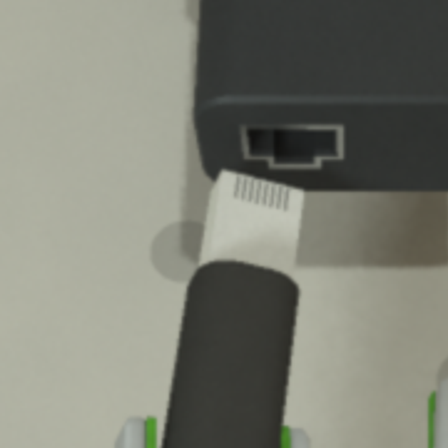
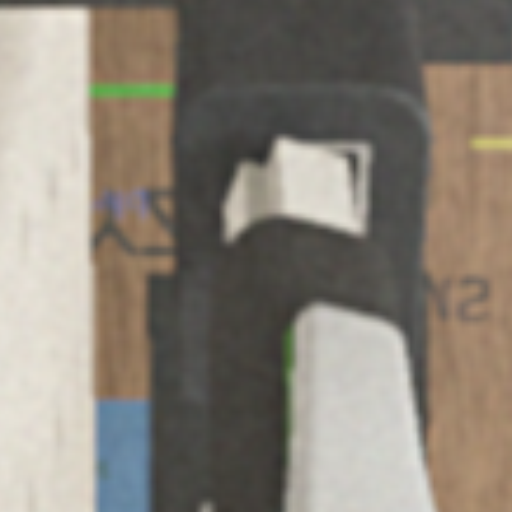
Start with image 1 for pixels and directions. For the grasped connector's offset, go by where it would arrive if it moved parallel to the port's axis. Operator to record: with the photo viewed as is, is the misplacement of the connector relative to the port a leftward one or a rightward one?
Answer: Leftward

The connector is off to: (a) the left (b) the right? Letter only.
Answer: a

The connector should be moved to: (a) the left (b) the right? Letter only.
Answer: b

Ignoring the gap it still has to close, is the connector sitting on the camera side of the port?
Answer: No

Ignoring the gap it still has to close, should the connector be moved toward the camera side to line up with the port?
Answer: Yes

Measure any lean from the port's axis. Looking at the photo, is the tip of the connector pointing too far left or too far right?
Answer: It's pointing too far right.

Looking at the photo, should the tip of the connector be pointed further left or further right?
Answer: It should be pointed further left.

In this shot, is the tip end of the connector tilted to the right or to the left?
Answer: It's tilted to the right.

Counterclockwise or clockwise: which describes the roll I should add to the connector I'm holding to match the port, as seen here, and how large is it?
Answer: Counterclockwise, 19°.

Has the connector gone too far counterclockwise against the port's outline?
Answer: No
